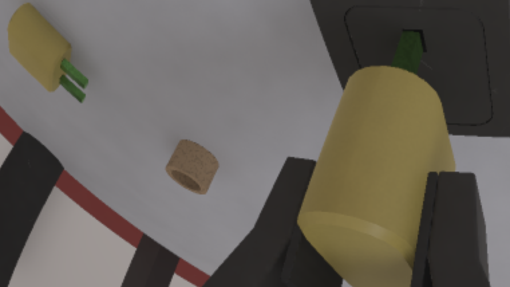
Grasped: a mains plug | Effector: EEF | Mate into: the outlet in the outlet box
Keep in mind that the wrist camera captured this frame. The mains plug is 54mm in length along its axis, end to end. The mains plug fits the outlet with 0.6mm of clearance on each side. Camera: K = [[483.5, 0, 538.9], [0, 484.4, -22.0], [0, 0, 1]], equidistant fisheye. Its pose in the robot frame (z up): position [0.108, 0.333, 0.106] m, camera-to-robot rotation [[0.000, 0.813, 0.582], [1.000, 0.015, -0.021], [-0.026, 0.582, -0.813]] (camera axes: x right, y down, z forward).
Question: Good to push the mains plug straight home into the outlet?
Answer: Yes. It's lined up and straight, so guide it straight in.
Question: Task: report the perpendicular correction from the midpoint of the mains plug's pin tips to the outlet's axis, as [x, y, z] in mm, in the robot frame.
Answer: [0.4, 0.2, 0.0]
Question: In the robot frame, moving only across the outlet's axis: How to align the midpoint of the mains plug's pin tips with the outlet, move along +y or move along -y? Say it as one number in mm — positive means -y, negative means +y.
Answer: 0
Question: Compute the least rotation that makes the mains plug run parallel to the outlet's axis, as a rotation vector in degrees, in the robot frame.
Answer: [0, 0, 0]
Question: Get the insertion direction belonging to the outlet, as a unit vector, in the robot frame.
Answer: [0.00, 0.00, -1.00]
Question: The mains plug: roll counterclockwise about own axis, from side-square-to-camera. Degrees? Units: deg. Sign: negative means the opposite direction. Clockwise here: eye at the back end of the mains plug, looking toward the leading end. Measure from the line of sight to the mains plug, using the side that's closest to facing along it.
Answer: 20
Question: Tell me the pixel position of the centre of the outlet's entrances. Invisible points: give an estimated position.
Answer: (421, 72)
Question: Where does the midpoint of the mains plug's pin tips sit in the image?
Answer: (420, 71)
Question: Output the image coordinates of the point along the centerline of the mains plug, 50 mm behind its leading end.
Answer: (375, 254)
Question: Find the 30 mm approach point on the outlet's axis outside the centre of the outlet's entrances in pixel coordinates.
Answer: (396, 171)
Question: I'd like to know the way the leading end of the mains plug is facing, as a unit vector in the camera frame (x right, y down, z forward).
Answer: [0.02, -0.58, 0.81]
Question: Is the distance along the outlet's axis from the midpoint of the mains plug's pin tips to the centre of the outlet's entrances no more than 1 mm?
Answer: Yes
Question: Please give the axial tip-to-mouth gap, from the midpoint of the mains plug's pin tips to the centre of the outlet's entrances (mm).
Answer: 0 mm
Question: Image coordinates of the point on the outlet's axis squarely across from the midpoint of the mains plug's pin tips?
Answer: (421, 72)
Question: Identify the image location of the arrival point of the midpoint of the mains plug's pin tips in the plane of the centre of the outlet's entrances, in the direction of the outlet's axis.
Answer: (420, 71)
